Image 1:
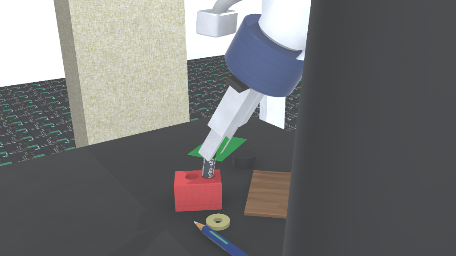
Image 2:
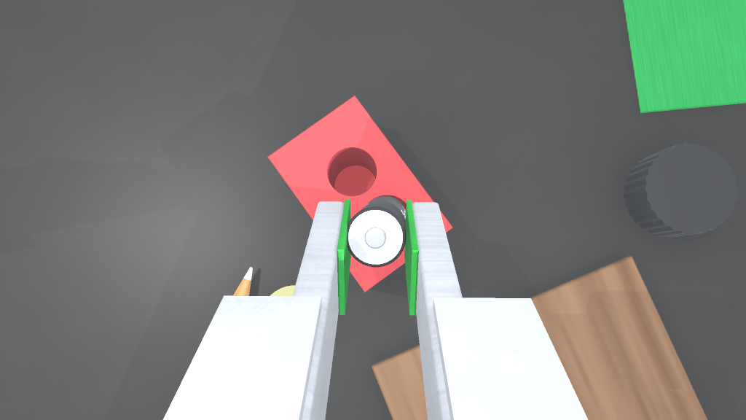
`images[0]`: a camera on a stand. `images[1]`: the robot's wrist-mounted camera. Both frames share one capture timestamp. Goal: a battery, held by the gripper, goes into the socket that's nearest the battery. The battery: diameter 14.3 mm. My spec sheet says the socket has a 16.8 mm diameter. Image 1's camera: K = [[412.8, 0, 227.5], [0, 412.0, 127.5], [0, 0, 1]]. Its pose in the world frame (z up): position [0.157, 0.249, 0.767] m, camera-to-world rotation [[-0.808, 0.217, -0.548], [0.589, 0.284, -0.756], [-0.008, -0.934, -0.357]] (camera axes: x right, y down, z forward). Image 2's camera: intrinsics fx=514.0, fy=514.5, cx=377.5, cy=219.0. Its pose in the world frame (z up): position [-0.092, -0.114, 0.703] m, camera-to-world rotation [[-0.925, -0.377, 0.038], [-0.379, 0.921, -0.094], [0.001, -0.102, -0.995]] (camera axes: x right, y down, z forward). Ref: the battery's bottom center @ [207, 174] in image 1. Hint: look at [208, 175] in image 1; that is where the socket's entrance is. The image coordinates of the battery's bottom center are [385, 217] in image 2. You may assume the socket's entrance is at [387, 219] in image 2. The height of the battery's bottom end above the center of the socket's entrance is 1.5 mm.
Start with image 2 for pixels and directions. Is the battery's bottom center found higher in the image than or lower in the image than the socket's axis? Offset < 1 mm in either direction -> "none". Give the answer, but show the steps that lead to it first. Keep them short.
Bottom at [385, 217], socket at [387, 219]
Gap along the axis ≈ 1.5 mm
Pushed straight in, it lands at [385, 218]
Its miss has a component of 1.6 px toward the top of the picture
Scale that way ≈ 2.99 px/mm
Offset = 1.6 / 2.99 = 0.5 mm
Answer: none

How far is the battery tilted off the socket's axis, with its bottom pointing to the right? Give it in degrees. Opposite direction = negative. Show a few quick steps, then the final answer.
Bottom at [385, 217]
50 mm back along its center line: [375, 237]
If it were straight, that would be at [388, 195]
The difference has a component of 12.9 px to the left
At about 4.28 px/mm, that's 12.9 / 4.28 = 3.0 mm
Its upper end leans asin(3.0 / 50) = 3° that way, so its bottom points to the right
Answer: 3

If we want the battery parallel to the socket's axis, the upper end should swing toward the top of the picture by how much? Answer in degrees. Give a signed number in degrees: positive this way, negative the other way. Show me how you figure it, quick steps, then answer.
Bottom at [385, 217]
50 mm back along its center line: [375, 237]
If it were straight, that would be at [388, 195]
The difference has a component of 41.8 px toward the bottom of the picture
At about 4.26 px/mm, that's 41.8 / 4.26 = 9.8 mm
Its upper end leans asin(9.8 / 50) = 11° that way, so its bottom points toward the top of the picture
Answer: 11

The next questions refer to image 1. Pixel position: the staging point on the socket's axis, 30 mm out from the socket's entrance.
[207, 153]

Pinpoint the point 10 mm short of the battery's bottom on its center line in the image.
[208, 168]

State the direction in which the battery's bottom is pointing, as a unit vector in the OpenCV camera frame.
[-0.13, 0.86, 0.49]

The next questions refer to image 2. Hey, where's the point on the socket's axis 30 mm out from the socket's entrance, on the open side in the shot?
[389, 208]

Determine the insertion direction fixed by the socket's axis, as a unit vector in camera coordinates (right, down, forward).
[0.00, 0.10, 0.99]

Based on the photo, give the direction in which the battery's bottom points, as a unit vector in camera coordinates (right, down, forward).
[0.06, -0.10, 0.99]

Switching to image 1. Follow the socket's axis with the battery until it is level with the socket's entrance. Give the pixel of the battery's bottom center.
[207, 175]

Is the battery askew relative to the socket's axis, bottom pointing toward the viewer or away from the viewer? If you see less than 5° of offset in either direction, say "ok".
Away
